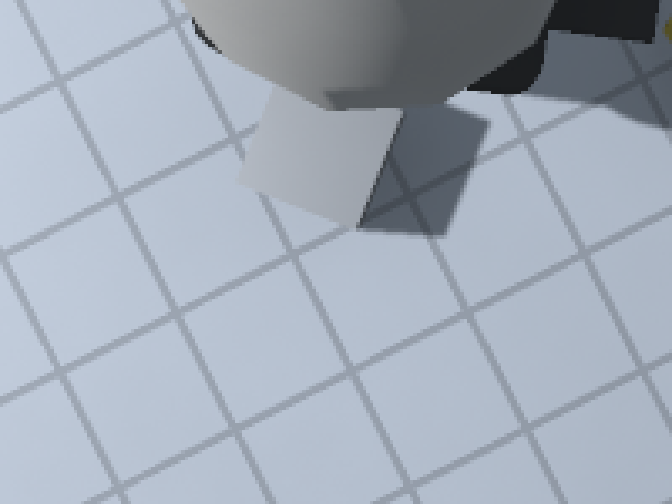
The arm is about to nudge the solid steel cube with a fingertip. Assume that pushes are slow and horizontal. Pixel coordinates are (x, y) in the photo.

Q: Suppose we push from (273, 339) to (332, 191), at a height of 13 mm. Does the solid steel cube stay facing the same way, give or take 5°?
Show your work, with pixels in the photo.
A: In the photo, it goes mostly up.
The center of mass is at (322, 148).
The push's line passes right of the center of mass.
Pushing up, right of the center of mass, turns it counterclockwise.
Answer: No.
